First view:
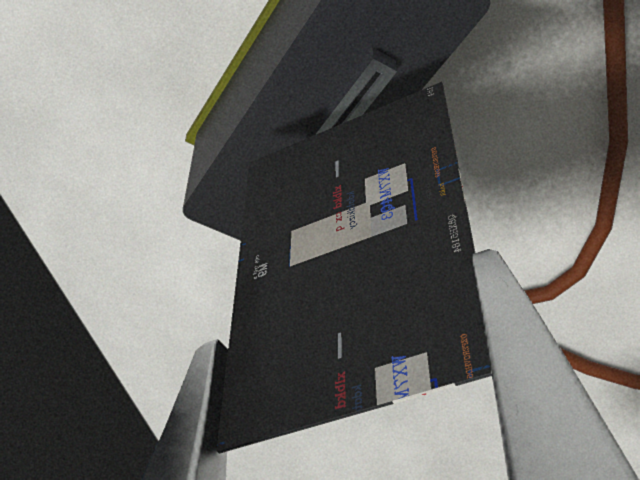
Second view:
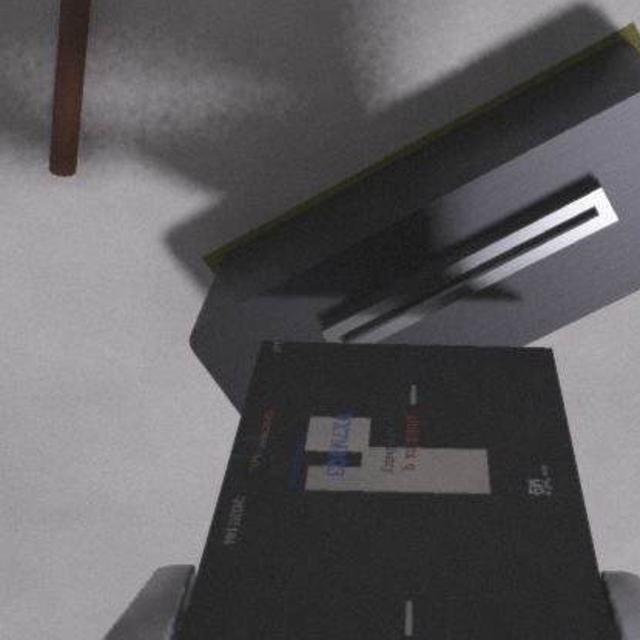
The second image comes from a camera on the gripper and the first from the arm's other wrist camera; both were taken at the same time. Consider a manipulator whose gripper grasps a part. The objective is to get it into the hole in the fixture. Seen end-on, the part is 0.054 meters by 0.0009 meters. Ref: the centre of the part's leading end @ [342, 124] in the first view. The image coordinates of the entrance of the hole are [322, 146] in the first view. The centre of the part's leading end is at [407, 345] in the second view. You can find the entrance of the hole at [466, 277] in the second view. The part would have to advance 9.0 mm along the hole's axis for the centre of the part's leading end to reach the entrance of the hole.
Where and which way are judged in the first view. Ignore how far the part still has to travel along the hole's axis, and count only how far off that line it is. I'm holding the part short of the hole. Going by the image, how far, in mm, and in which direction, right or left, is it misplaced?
5.3 mm, right
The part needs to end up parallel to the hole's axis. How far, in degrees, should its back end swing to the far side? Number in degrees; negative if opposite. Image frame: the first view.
1
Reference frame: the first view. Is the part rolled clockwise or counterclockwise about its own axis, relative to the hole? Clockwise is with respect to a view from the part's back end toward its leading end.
clockwise
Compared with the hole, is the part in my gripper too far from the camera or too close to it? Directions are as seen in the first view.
It's too close to the camera.
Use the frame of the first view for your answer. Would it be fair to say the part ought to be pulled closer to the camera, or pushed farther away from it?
pushed
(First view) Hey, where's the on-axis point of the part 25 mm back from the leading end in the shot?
[343, 188]
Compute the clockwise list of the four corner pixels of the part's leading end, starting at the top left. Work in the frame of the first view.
[253, 160], [436, 83], [437, 86], [255, 162]
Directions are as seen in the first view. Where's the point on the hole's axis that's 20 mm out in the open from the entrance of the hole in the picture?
[322, 195]
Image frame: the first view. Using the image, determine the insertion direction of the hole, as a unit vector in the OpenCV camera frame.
[0.00, -0.71, 0.71]
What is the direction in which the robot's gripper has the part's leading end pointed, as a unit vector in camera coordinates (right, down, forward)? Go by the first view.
[0.01, -0.69, 0.72]
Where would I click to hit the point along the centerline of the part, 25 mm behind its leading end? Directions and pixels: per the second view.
[404, 421]
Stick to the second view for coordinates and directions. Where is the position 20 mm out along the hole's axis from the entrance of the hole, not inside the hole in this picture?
[470, 326]
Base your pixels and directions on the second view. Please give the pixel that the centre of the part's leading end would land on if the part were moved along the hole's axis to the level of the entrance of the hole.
[407, 323]
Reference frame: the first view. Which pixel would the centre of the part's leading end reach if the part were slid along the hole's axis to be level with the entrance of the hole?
[341, 103]
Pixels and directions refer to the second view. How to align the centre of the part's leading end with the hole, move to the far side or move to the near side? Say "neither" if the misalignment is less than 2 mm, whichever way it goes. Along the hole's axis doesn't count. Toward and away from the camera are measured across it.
near side
